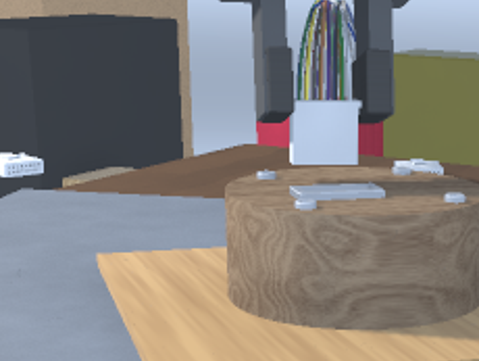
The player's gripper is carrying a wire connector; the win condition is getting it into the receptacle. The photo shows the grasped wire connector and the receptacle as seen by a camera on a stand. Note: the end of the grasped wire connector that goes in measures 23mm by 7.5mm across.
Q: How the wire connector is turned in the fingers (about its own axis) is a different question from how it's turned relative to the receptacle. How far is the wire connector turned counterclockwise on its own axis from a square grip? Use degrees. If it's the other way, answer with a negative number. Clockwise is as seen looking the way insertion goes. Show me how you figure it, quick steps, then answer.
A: Across its lower end, its midline runs from (290, 163) to (356, 163)
Square in the fingers, that would run from (290, 163) to (356, 163)
So it's rolled about 0°
=> 0
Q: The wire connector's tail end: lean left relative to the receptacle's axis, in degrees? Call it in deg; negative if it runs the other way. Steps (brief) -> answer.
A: Lower end at (323, 163)
20 mm back along its center line: (324, 104)
If it were straight, that would be at (323, 104)
The difference has a component of 0.7 px right
At about 2.93 px/mm, that's 0.7 / 2.93 = 0.2 mm
Its tail end leans asin(0.2 / 20) = 1° that way, so its lower end points left
=> -1
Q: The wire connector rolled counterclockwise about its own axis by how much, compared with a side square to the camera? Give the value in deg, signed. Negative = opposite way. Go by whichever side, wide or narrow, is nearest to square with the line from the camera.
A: 10
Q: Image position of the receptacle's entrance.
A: (337, 187)
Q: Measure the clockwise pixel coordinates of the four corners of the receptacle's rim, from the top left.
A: (299, 187), (367, 184), (374, 188), (305, 191)
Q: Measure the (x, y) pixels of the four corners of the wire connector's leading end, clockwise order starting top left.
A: (289, 162), (353, 162), (358, 165), (292, 165)
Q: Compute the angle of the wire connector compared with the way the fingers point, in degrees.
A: 14°
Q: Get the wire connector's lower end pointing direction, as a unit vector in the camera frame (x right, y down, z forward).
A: [-0.04, 0.94, 0.34]
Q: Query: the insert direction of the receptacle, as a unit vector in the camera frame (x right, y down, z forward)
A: [-0.03, 0.93, 0.36]
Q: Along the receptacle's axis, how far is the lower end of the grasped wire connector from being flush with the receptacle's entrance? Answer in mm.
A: 3.8 mm
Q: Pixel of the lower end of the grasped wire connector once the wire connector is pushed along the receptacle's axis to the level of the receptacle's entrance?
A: (323, 174)
